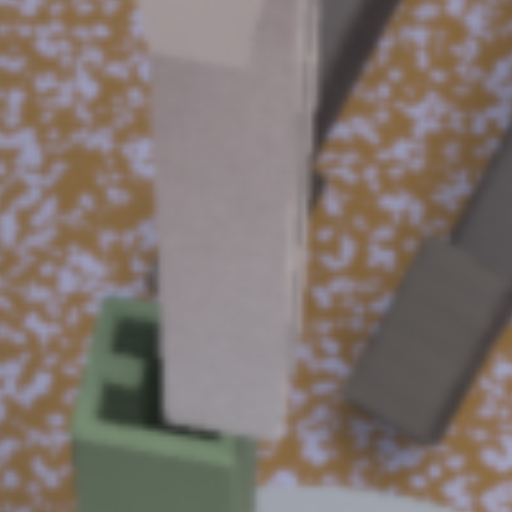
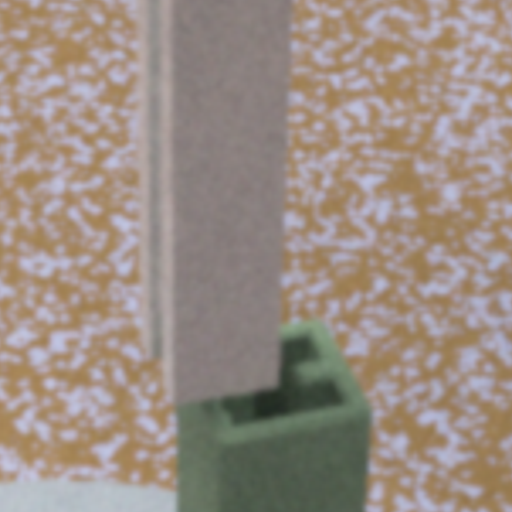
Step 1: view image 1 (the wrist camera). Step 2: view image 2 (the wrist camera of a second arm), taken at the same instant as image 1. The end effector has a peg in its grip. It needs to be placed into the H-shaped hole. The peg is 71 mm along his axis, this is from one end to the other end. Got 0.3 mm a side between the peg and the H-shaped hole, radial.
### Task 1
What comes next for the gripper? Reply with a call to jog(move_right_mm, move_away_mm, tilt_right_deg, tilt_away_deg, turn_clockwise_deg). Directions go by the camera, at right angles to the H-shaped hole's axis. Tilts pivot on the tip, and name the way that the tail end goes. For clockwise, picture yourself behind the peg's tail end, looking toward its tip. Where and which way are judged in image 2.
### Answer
jog(4.7, 0.8, 0, -1, 0)
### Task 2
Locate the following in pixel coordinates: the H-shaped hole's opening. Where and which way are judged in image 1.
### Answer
(168, 375)
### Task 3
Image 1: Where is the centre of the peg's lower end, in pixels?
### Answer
(233, 382)
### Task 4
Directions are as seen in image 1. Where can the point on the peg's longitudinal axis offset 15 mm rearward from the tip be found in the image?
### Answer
(234, 253)
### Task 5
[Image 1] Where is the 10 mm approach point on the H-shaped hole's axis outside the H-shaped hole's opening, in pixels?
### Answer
(167, 291)
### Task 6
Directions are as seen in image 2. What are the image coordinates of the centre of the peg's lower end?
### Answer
(208, 362)
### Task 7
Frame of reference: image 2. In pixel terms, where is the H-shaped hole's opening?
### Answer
(272, 376)
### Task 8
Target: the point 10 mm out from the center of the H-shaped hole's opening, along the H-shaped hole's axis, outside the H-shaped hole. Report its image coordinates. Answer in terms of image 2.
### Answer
(276, 262)
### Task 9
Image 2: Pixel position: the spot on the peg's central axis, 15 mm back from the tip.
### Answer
(211, 183)
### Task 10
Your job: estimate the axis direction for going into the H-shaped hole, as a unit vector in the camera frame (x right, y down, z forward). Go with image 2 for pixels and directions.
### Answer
[-0.03, 0.66, 0.75]
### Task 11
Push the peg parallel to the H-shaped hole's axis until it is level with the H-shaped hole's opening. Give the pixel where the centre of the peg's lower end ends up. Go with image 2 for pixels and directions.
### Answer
(208, 382)
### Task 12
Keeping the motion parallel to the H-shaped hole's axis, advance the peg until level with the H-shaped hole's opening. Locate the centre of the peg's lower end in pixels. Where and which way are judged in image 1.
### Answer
(232, 395)
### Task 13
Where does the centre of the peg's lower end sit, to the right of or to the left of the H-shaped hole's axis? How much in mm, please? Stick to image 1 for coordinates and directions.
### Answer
5 mm right
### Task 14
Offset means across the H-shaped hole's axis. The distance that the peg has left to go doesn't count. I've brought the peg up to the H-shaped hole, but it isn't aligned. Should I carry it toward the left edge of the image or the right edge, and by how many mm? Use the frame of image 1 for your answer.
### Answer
The left edge, 5 mm
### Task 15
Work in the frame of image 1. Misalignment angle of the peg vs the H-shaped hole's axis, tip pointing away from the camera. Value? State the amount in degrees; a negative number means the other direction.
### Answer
+0.7
